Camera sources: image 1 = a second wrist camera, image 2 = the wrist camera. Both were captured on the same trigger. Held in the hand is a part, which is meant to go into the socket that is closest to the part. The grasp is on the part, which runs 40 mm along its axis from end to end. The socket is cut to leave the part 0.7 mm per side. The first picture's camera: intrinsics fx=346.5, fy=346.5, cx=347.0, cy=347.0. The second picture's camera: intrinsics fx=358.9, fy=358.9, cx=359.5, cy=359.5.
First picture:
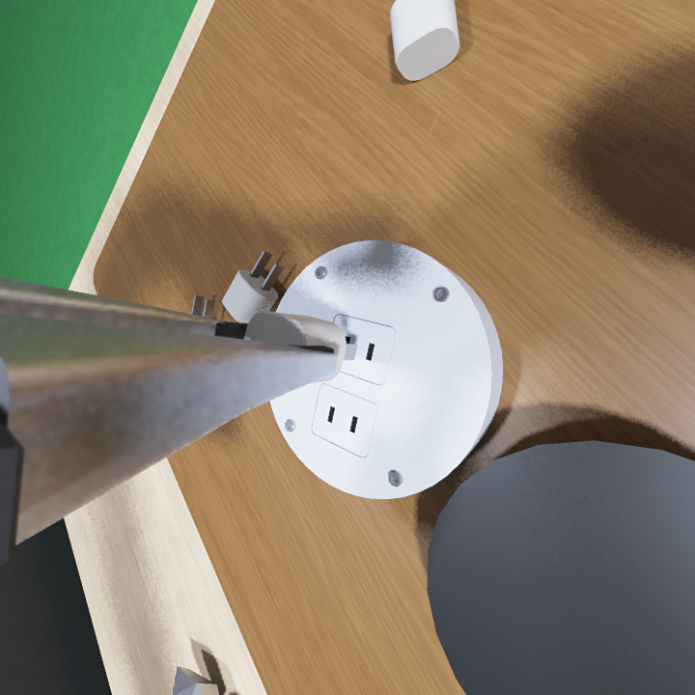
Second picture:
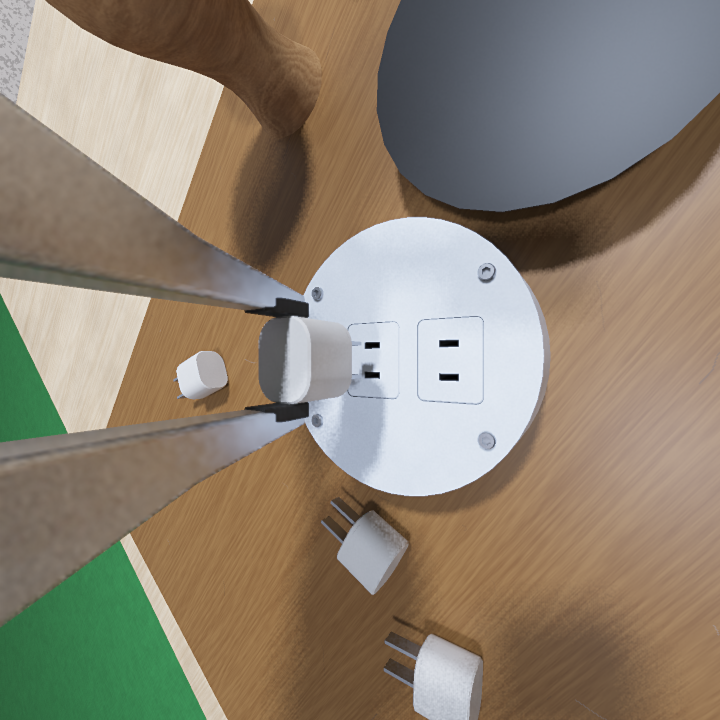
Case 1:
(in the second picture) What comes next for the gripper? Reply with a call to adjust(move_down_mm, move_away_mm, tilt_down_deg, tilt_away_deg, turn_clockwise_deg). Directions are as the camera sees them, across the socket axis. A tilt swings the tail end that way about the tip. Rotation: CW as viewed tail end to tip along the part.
adjust(0.1, -0.2, 0, 0, 0)
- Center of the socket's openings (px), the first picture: (358, 348)
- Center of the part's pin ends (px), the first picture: (342, 348)
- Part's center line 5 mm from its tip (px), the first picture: (335, 348)
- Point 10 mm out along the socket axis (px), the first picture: (345, 348)
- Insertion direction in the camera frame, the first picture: [0.54, 0.00, 0.84]
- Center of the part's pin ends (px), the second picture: (355, 360)
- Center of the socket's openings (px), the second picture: (372, 360)
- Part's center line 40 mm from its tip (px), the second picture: (282, 360)
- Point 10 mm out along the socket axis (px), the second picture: (359, 360)
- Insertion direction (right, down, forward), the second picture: [0.54, 0.00, 0.84]
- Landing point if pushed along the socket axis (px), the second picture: (371, 360)
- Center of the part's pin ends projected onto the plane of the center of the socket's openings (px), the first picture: (358, 347)
